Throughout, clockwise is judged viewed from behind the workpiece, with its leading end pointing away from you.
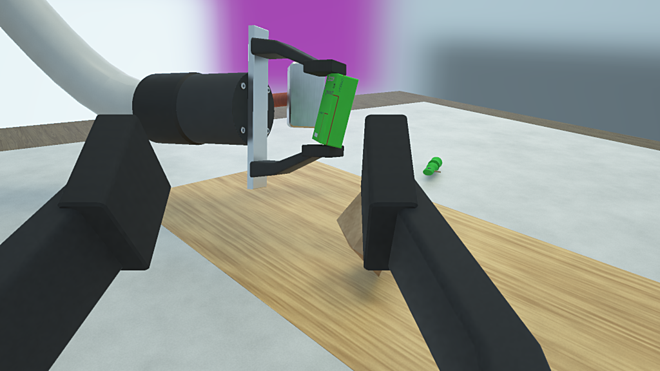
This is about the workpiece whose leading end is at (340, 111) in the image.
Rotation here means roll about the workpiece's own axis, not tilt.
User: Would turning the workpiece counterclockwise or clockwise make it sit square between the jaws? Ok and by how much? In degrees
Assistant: clockwise, 11 degrees

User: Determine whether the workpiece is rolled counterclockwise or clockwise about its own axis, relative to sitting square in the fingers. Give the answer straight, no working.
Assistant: counterclockwise
